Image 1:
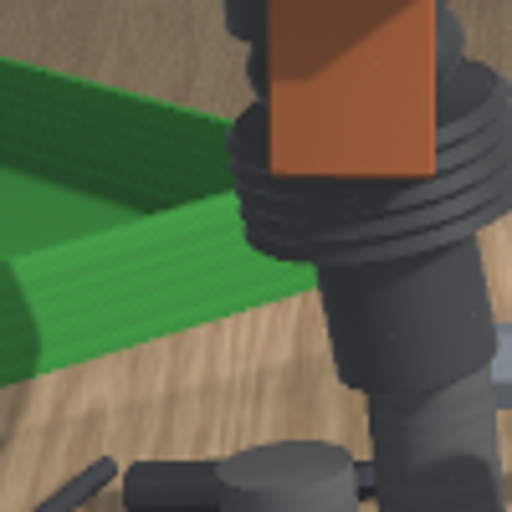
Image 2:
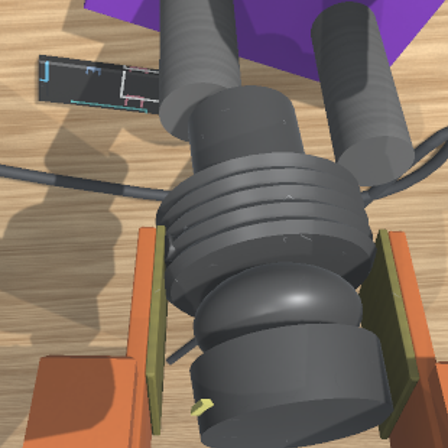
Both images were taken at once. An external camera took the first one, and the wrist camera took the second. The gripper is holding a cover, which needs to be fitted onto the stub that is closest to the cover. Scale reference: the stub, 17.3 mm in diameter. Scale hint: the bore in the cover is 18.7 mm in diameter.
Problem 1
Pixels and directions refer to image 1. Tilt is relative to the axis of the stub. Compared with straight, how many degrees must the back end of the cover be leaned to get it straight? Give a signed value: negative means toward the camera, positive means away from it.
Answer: +4.2°
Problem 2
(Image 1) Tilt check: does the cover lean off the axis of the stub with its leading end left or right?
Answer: right
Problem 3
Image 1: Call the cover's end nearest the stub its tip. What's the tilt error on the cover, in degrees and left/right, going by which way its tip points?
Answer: 5.1° right
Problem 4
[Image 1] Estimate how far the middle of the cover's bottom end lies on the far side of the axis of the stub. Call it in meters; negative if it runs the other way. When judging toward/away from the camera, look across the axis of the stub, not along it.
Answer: -0.0079
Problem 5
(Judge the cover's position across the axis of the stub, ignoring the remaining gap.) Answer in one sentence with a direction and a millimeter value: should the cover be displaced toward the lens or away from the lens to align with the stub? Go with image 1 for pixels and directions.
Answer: It should be displaced 7.9 mm away from the lens.
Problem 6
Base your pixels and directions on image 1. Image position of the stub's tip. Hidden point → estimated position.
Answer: (425, 352)
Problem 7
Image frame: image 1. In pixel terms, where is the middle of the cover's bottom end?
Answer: (417, 360)
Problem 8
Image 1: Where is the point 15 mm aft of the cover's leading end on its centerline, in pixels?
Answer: (396, 256)
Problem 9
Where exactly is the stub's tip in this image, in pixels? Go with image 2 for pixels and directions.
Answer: (201, 114)
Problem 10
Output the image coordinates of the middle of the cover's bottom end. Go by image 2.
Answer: (241, 121)
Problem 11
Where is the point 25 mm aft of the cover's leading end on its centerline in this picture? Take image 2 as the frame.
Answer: (260, 227)
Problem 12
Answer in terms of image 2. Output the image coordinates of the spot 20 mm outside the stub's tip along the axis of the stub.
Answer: (204, 191)
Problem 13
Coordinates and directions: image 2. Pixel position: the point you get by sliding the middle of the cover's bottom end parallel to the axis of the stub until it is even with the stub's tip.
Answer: (240, 115)
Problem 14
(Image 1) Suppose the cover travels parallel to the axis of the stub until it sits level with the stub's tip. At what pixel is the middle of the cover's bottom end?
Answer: (419, 372)
